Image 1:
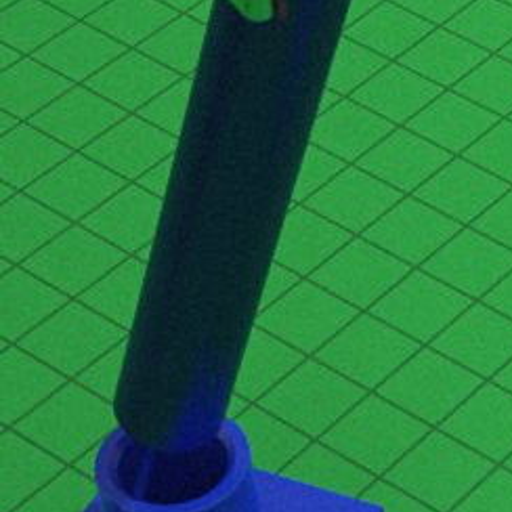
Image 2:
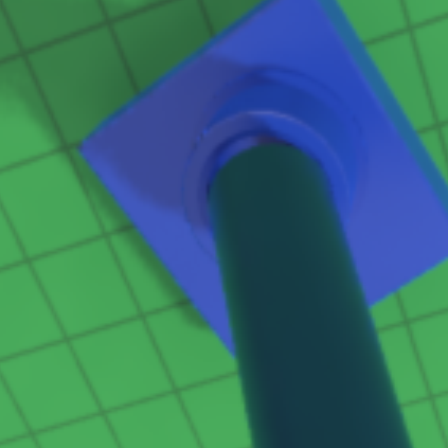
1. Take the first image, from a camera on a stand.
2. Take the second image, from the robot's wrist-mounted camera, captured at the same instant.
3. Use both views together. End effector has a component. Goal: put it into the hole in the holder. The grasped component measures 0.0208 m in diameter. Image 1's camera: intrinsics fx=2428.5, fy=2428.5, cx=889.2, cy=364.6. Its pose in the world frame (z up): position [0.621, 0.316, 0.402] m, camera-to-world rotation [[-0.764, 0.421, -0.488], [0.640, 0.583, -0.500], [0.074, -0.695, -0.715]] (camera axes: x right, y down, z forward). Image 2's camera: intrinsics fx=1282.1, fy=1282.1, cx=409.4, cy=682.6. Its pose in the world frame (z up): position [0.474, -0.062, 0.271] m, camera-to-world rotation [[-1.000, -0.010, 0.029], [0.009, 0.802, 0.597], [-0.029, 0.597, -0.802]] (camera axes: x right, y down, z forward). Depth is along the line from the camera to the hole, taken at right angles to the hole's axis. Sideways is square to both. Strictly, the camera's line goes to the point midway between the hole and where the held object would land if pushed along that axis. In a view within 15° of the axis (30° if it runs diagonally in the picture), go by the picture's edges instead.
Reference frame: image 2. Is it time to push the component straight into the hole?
Not yet. Swing the component's rear end 17° left and 6° toward the camera, pivoting on its tip. Shift the component 1.0 mm left and 3.2 mm away from the camera. Then push it straight in.
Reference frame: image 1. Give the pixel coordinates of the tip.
(169, 409)
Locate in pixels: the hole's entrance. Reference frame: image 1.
(172, 459)
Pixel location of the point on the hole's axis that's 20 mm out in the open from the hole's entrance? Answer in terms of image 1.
(157, 387)
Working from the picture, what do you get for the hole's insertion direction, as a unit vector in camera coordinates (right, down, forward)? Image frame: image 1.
[-0.07, 0.70, 0.71]
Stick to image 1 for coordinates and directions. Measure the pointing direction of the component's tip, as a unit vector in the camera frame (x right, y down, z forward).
[-0.37, 0.63, 0.68]
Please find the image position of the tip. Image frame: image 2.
(270, 204)
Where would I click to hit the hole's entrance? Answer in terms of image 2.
(265, 201)
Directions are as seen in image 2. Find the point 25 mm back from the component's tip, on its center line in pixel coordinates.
(291, 286)
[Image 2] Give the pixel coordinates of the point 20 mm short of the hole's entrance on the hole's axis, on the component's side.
(251, 238)
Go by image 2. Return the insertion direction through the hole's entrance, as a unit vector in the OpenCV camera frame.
[0.03, -0.60, 0.80]
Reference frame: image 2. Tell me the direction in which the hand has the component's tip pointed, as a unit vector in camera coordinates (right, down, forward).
[-0.19, -0.74, 0.65]
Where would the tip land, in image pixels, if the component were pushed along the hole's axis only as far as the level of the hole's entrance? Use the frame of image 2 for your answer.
(278, 186)
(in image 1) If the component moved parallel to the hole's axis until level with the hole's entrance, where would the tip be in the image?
(176, 446)
